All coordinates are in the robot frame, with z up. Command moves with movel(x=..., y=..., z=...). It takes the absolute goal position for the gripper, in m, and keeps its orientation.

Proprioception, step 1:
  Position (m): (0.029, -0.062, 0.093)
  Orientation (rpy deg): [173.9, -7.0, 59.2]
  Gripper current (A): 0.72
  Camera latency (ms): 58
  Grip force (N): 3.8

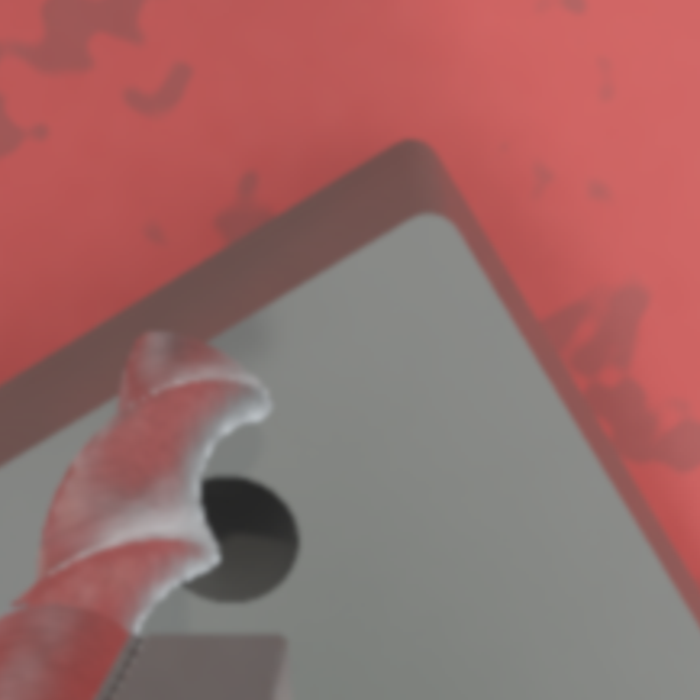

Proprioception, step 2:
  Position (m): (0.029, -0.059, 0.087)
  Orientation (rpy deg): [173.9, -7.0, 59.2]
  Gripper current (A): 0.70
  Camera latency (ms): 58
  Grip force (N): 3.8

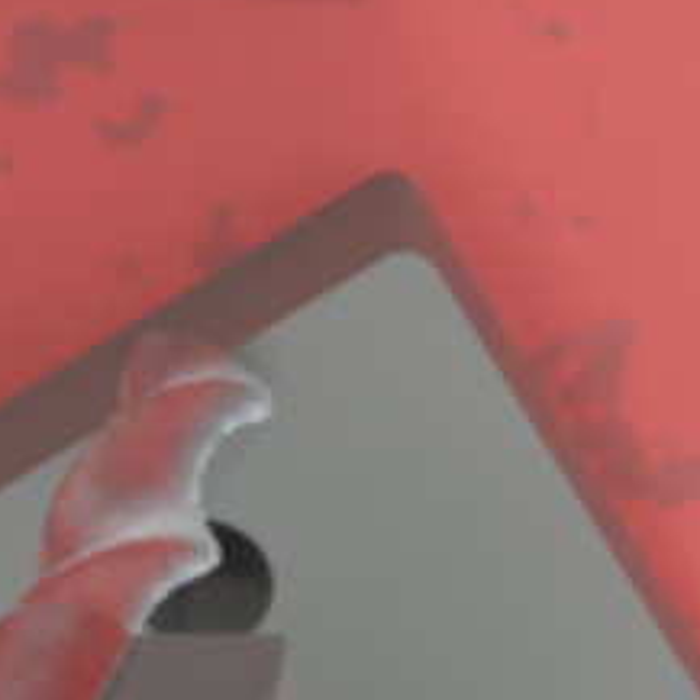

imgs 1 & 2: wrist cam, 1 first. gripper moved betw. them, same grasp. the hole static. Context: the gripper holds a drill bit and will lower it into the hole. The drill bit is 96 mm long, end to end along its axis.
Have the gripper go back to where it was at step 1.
movel(x=0.029, y=-0.062, z=0.093)
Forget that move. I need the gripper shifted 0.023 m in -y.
movel(x=0.029, y=-0.082, z=0.087)
